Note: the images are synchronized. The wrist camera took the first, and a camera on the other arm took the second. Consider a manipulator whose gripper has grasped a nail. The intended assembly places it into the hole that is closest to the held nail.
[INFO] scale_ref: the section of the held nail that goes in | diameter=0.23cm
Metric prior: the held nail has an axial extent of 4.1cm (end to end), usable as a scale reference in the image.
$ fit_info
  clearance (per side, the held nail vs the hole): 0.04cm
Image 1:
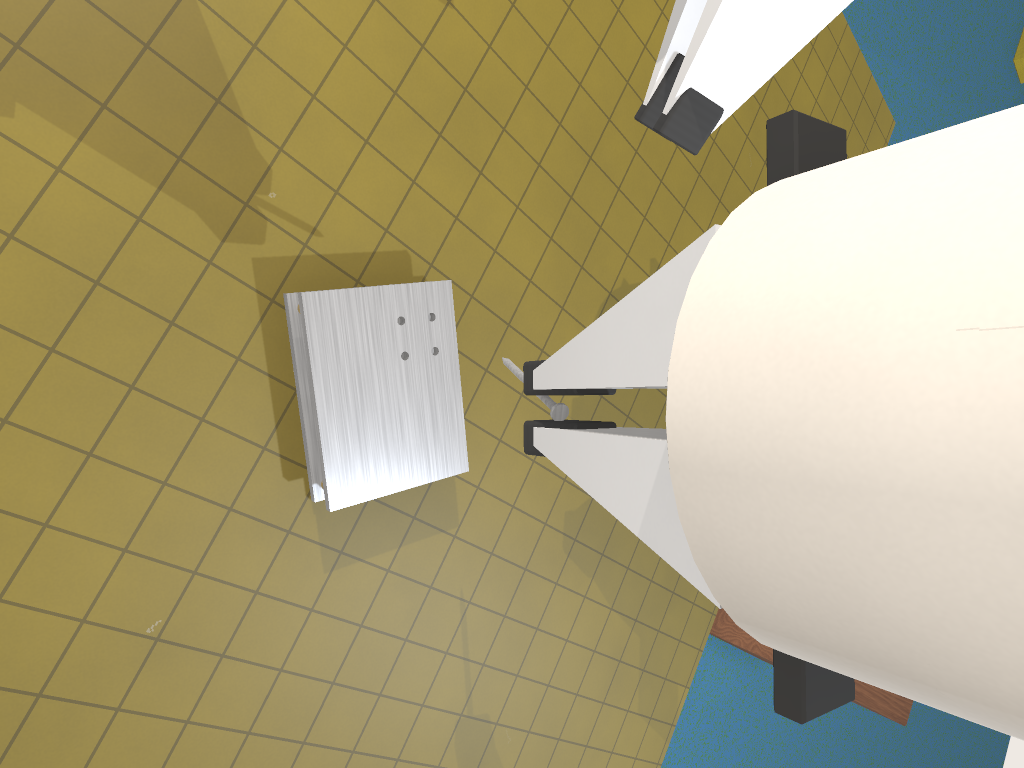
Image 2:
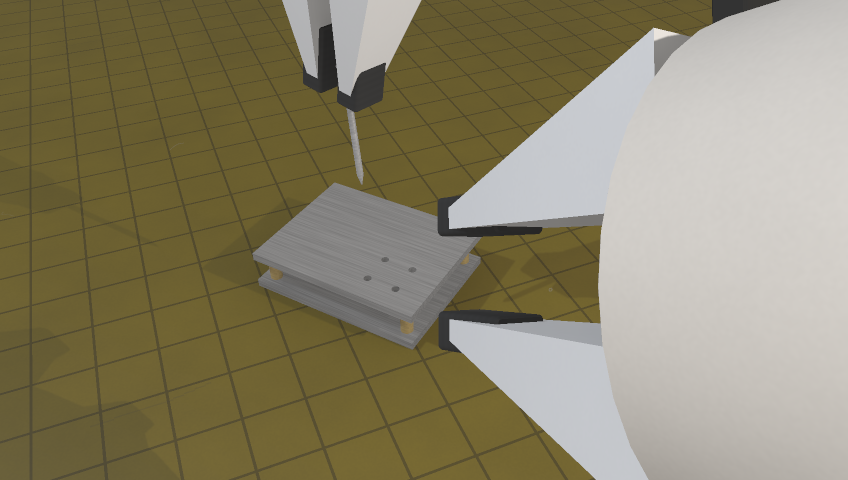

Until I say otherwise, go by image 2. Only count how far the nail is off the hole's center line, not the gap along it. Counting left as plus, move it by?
0.8 mm

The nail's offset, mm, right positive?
0.8 mm

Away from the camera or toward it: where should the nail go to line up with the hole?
Toward it

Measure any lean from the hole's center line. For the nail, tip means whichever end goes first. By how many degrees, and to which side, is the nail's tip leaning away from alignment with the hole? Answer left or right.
4 degrees, right

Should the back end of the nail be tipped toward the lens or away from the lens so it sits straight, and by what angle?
Toward the lens, 21°

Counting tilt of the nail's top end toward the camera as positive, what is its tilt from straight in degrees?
-21°

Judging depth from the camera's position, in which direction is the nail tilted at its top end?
Away from the camera's position
